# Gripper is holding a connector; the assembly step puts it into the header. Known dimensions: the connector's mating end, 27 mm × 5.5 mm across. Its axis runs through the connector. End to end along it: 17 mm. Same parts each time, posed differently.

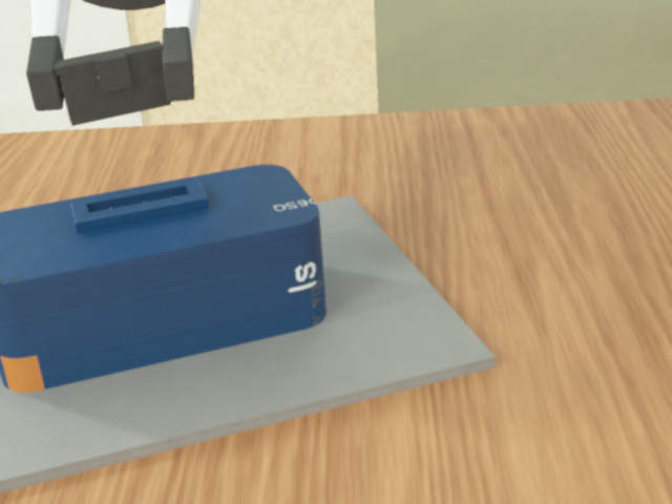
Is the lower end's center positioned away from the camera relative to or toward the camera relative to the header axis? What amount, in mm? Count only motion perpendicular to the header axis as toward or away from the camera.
7.4 mm away
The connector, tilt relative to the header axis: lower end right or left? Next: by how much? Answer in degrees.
2° right
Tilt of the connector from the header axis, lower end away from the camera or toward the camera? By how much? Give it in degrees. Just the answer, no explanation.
2° away
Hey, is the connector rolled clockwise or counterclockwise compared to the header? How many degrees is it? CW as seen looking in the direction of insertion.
1° counterclockwise

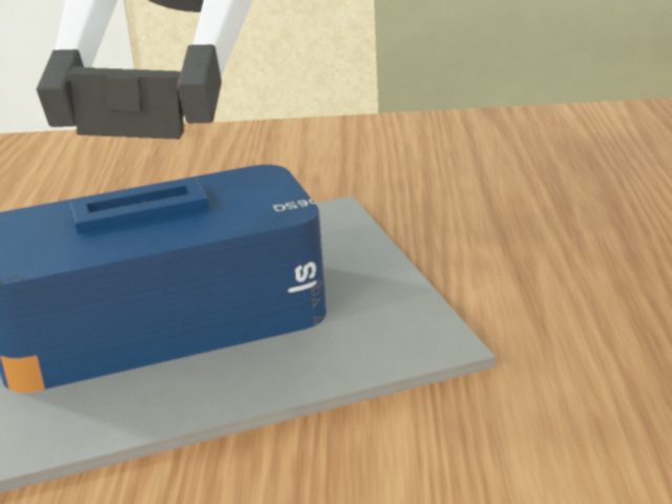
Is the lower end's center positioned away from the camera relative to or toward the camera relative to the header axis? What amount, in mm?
6.7 mm toward
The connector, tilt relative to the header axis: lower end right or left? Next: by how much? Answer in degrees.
4° left
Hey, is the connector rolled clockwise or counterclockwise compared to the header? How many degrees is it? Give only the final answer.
23° clockwise

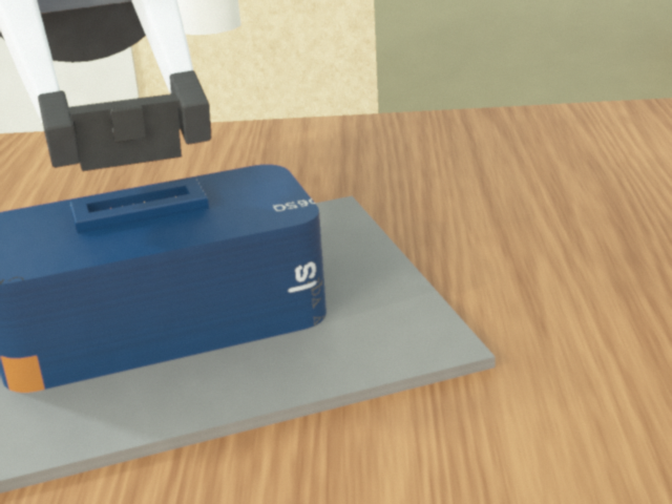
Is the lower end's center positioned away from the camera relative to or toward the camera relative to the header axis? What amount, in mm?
2.1 mm away
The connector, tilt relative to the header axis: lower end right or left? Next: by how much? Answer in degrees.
2° left
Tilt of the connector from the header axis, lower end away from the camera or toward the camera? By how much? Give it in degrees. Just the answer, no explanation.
2° away
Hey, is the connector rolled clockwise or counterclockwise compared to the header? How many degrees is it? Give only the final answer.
0°
